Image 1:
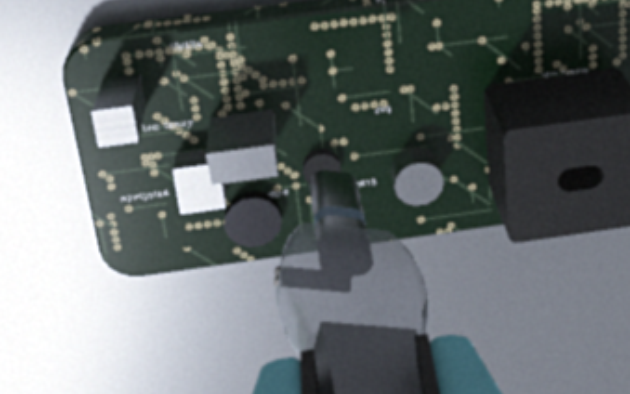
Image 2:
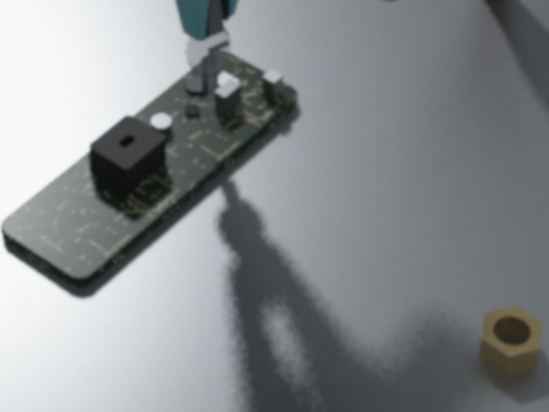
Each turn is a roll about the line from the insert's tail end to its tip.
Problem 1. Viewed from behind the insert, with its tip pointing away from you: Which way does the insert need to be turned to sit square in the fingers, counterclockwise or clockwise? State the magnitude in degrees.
18° counterclockwise
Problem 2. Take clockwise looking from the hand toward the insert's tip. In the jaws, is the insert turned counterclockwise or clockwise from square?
clockwise
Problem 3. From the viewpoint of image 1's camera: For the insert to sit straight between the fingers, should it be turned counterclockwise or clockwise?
counterclockwise
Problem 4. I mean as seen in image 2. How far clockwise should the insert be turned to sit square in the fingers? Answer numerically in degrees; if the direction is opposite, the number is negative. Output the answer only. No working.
-18
